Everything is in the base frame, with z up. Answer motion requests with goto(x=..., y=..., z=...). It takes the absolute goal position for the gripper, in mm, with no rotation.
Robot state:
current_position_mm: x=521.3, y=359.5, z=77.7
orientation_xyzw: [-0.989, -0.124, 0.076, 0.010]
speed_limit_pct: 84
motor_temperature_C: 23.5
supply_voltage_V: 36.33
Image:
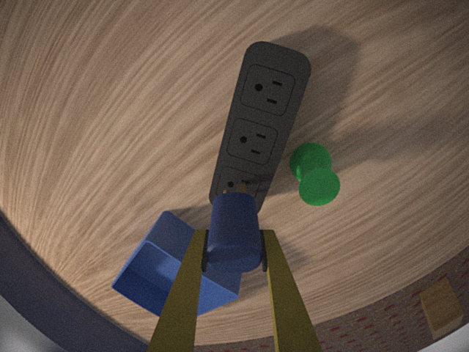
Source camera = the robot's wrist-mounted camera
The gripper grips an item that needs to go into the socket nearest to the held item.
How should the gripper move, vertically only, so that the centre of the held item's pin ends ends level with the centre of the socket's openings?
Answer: goto(x=521.3, y=359.5, z=70.1)
